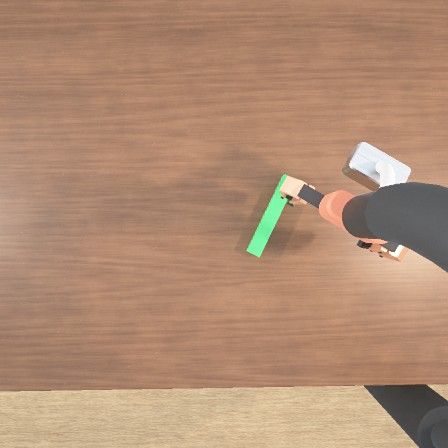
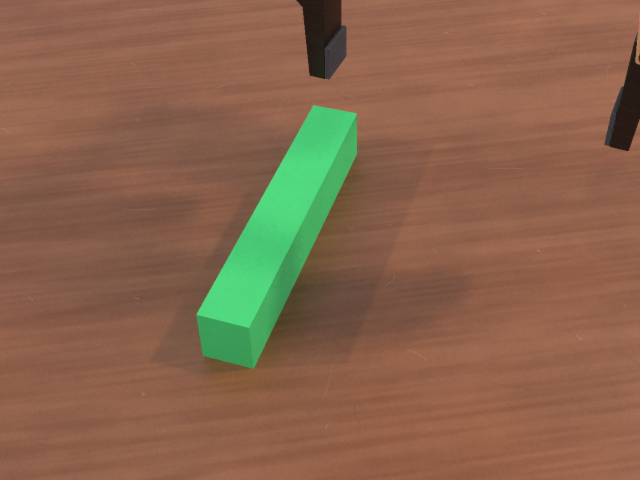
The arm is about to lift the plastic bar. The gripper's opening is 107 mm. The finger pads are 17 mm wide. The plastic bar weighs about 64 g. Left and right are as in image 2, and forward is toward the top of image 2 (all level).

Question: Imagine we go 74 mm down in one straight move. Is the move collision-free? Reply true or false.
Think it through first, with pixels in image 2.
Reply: Path of the gripper's tip: (467, 98) to (453, 237)
Height above the table: 78 mm to 4 mm
After 55 mm, a finger hits the plastic bar at (323, 181).
Answer: false
